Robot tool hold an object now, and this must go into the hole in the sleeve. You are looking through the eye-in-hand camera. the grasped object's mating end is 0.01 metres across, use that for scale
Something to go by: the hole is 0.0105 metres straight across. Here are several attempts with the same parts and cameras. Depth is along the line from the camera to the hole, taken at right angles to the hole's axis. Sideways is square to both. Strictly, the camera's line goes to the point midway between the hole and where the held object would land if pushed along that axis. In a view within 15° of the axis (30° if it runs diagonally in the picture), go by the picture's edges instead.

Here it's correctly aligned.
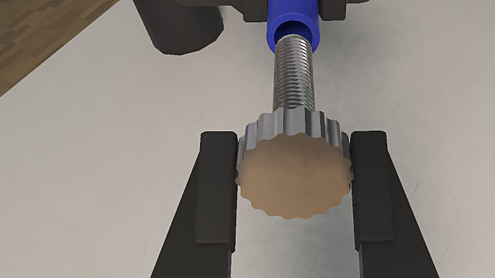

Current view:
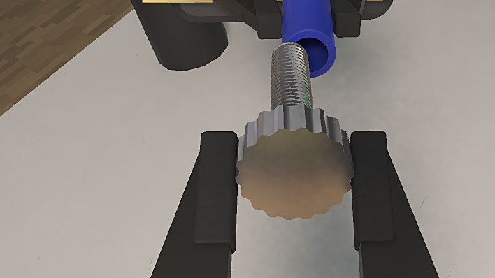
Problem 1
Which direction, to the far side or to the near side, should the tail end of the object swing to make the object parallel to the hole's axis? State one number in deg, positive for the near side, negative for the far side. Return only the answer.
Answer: -2
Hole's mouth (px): (309, 55)

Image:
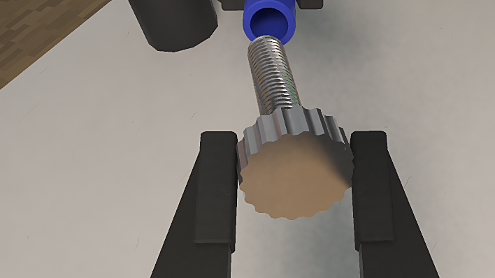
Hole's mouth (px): (269, 25)

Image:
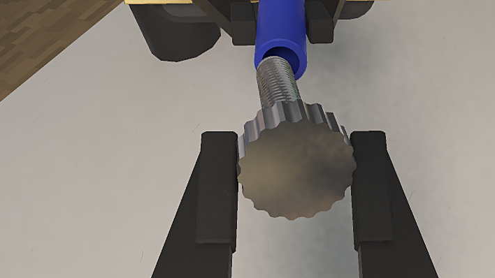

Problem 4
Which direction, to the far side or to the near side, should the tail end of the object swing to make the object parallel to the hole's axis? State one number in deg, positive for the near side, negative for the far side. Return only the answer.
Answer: -10
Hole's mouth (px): (280, 63)

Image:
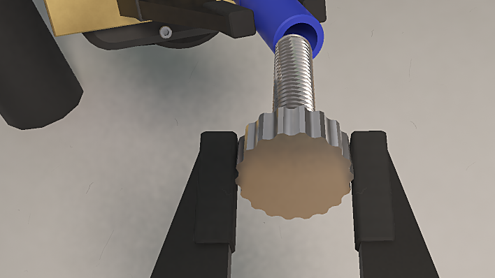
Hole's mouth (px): (299, 41)

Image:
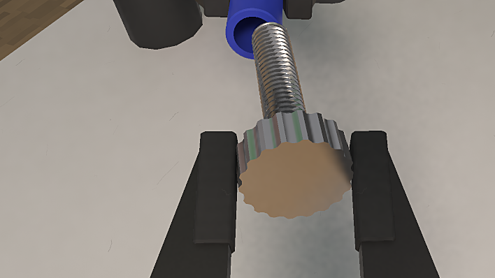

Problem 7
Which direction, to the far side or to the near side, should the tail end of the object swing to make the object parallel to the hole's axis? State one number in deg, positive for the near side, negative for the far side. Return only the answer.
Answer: 5
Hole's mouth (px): (253, 35)

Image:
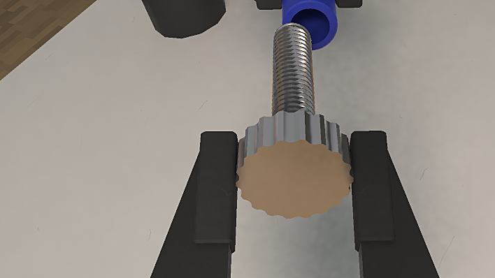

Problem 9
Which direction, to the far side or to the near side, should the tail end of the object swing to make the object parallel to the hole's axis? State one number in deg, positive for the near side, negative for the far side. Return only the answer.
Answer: 3
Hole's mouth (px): (309, 27)

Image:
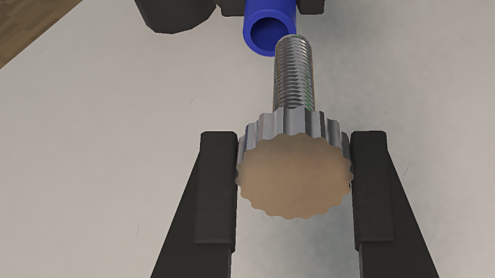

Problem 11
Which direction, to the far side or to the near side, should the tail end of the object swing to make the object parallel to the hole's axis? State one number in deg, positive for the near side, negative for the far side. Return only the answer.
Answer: -3
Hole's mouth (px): (269, 34)
